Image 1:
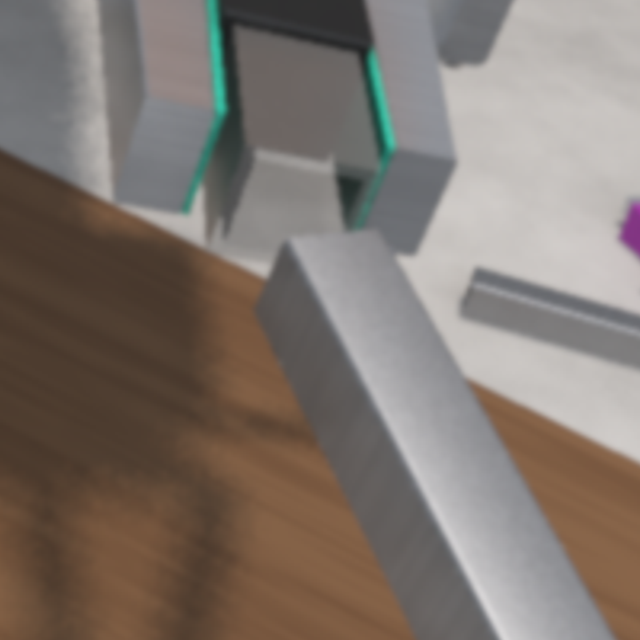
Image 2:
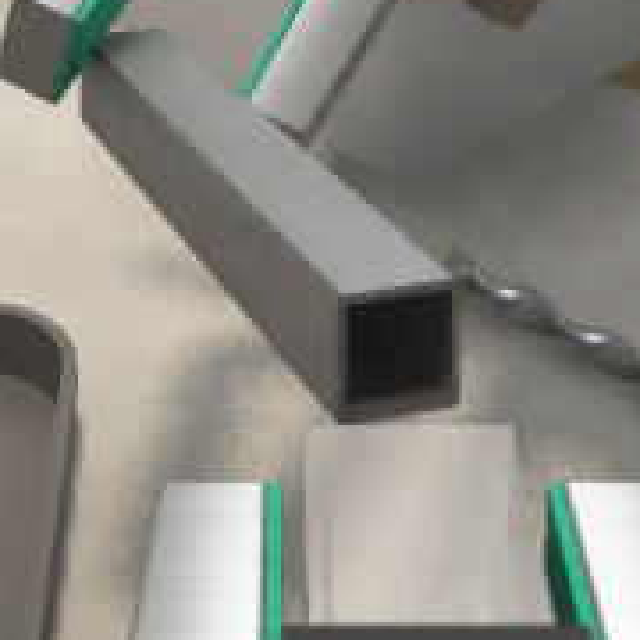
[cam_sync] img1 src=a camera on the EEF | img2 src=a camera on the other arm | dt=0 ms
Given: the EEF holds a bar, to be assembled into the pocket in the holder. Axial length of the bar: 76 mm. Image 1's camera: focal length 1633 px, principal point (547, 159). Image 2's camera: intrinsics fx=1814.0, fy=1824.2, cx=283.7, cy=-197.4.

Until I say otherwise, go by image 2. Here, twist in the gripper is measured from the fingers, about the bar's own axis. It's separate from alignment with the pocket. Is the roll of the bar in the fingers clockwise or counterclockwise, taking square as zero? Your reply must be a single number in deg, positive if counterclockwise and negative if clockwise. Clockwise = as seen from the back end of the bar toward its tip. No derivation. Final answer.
-27
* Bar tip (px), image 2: (399, 352)
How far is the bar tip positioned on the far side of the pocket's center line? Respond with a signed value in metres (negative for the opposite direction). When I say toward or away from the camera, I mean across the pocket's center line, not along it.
-0.004
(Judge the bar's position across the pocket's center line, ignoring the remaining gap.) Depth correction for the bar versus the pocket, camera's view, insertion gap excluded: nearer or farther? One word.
farther
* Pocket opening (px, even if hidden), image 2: (406, 517)
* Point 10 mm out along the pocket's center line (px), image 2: (397, 432)
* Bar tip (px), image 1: (317, 271)
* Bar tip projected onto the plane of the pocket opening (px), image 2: (411, 460)
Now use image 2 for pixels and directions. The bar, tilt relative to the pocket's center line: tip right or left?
Right
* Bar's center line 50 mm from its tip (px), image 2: (193, 145)
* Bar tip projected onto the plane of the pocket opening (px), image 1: (304, 179)
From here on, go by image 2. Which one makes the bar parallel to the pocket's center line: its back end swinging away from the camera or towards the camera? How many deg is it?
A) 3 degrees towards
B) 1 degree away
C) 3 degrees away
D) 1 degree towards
A
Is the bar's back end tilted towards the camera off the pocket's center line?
No
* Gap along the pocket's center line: 0.014 m
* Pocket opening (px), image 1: (293, 212)
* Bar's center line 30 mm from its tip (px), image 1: (464, 546)
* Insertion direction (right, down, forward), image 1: [-0.20, -0.60, 0.77]
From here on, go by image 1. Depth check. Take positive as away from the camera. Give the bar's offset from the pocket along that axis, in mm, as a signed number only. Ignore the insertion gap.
-4
